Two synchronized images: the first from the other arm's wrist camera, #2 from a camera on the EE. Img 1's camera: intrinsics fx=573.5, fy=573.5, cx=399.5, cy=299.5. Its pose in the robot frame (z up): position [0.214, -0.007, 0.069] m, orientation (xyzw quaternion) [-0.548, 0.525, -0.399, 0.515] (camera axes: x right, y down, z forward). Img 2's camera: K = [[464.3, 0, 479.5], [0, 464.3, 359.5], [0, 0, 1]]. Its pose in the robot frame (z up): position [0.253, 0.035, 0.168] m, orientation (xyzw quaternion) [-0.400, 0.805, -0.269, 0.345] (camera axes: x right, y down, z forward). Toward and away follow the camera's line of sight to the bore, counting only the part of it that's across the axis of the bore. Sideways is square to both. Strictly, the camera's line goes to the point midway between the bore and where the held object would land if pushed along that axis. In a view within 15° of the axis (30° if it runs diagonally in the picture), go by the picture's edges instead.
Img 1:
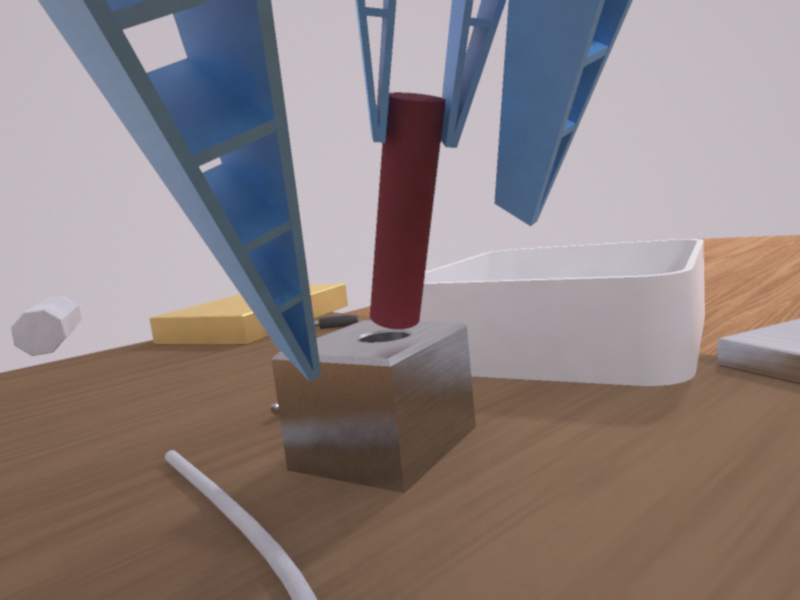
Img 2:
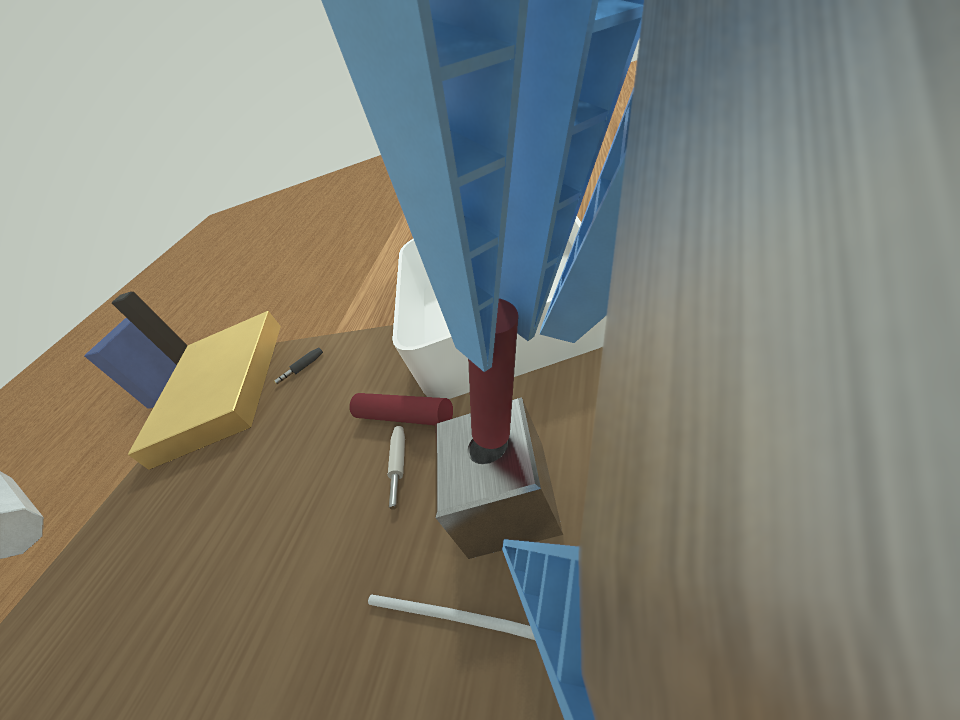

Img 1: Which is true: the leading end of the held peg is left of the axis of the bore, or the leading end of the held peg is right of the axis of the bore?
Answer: Right
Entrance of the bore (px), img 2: (487, 446)
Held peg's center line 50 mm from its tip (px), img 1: (411, 140)
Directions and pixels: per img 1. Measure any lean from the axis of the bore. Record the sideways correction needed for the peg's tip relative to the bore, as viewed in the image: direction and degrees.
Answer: Right, 10°
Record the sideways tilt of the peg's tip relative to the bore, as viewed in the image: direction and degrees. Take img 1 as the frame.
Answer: Left, 10°
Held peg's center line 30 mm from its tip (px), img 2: (491, 382)
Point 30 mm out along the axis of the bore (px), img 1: (372, 232)
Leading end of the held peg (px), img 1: (394, 317)
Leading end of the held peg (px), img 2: (490, 431)
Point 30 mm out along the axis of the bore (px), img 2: (458, 393)
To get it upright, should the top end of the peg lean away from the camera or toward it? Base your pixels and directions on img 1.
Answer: away
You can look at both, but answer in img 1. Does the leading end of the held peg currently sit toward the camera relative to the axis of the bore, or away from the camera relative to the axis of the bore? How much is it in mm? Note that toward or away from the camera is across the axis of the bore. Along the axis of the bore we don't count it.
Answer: Toward, 0.4 mm
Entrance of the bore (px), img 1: (384, 335)
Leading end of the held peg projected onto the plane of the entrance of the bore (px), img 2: (495, 440)
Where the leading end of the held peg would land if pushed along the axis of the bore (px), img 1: (396, 334)
